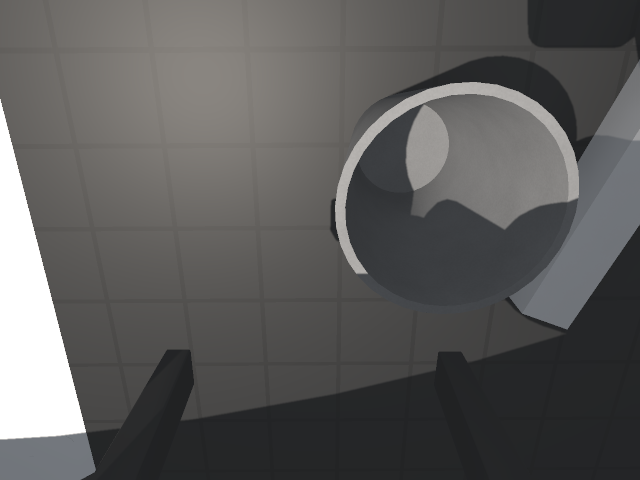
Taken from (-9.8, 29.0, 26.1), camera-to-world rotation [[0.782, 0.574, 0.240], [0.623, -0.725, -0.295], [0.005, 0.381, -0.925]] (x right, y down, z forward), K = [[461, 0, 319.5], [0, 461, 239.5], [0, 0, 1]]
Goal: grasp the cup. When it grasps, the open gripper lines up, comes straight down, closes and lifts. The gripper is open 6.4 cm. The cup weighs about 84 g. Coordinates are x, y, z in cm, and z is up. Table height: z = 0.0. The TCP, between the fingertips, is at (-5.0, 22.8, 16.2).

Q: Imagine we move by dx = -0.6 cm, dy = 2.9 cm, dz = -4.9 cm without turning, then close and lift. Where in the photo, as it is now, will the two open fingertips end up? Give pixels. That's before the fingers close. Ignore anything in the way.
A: (259, 210) and (448, 212)

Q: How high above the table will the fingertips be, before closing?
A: 11.3 cm

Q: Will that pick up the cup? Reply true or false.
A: false

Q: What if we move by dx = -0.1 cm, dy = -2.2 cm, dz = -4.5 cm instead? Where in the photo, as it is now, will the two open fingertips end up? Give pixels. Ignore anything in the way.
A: (189, 325) and (364, 327)

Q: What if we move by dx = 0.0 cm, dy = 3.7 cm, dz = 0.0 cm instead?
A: (277, 267) and (544, 270)

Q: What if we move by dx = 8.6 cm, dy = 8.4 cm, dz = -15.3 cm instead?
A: (471, 174) and (585, 176)
